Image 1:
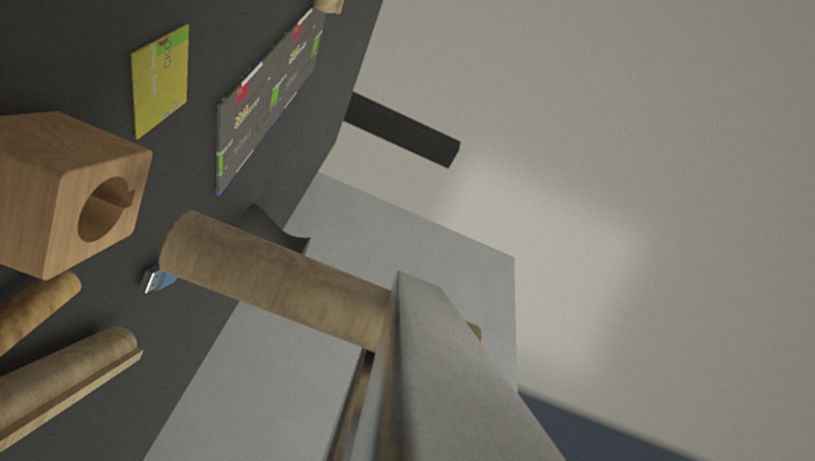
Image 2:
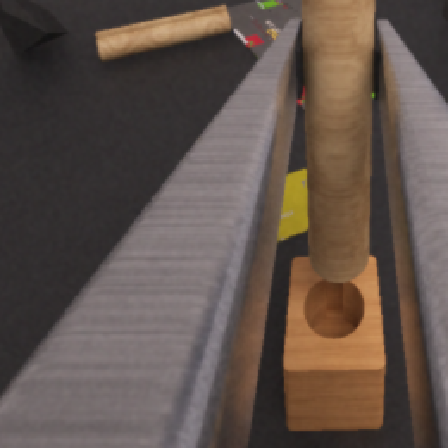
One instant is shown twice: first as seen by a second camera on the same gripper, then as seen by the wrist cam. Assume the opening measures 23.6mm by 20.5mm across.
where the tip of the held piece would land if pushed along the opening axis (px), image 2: [339, 300]
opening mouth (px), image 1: [104, 209]
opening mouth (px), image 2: [334, 306]
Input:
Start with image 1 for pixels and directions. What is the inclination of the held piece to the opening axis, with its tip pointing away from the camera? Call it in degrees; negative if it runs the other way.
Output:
0.1
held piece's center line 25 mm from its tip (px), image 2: [338, 195]
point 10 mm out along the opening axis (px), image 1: [139, 223]
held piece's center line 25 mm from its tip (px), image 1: [256, 271]
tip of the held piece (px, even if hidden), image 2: [339, 255]
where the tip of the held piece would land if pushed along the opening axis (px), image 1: [108, 212]
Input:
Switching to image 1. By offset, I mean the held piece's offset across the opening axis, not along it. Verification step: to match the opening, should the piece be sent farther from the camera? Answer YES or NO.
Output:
NO
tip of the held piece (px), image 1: [176, 239]
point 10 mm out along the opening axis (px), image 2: [334, 284]
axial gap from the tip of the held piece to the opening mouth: 20.0 mm
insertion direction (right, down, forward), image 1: [-0.91, -0.39, -0.13]
